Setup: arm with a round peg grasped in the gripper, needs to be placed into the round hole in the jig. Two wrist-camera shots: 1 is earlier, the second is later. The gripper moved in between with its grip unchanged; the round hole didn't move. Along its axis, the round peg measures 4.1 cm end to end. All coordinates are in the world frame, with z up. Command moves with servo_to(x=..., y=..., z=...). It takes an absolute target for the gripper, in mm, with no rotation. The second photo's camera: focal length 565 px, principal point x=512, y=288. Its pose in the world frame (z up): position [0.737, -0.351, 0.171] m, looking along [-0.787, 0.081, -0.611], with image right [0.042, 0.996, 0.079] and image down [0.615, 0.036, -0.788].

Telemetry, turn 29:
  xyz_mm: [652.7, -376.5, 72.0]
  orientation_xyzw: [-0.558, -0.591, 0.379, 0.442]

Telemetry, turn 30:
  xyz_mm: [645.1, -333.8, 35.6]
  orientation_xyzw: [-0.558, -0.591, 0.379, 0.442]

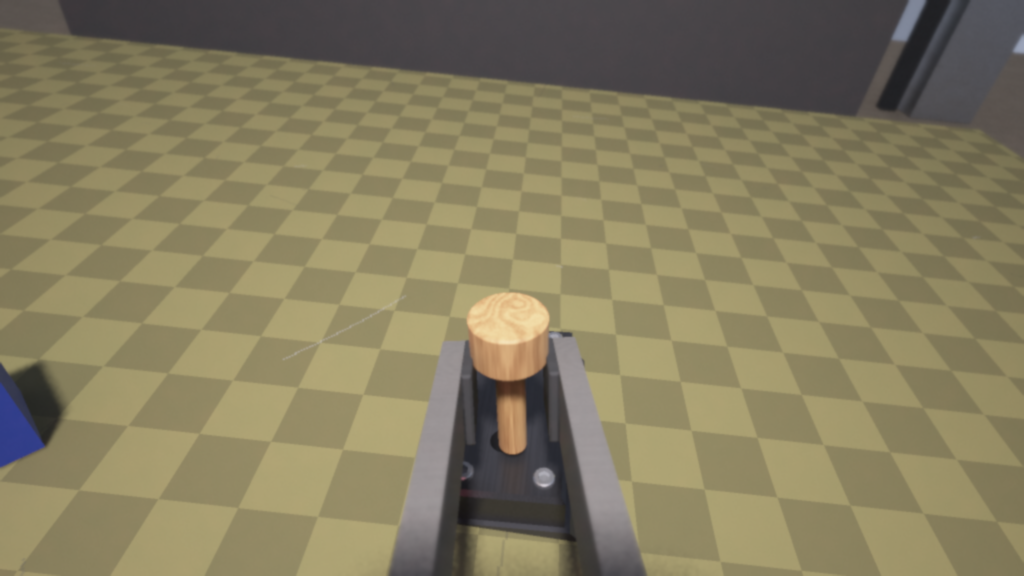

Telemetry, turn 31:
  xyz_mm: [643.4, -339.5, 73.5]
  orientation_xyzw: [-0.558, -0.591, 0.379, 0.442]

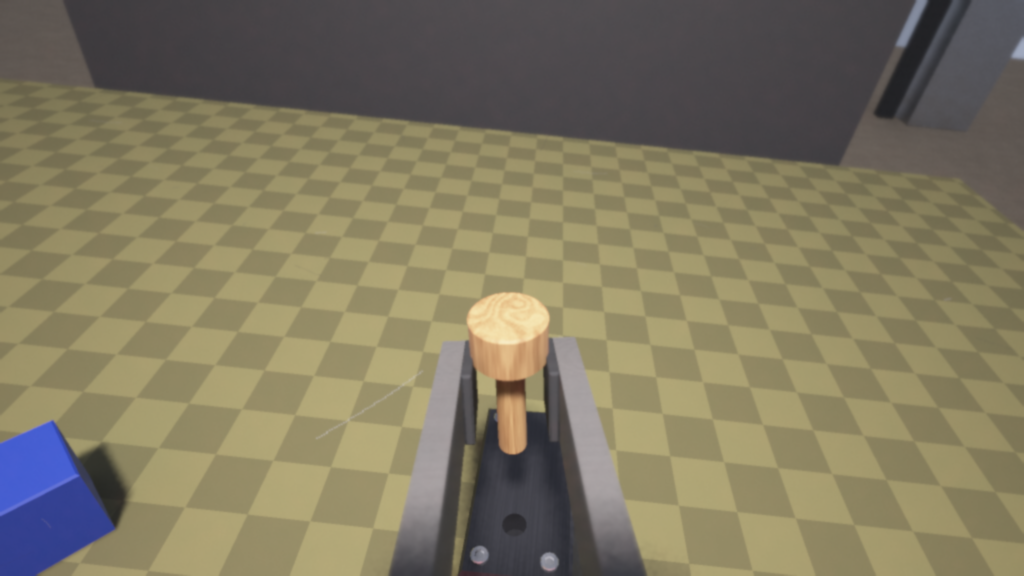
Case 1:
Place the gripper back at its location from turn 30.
servo_to(x=645.1, y=-333.8, z=35.6)
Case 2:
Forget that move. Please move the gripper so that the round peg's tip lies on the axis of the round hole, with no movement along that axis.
servo_to(x=642.1, y=-339.8, z=73.4)
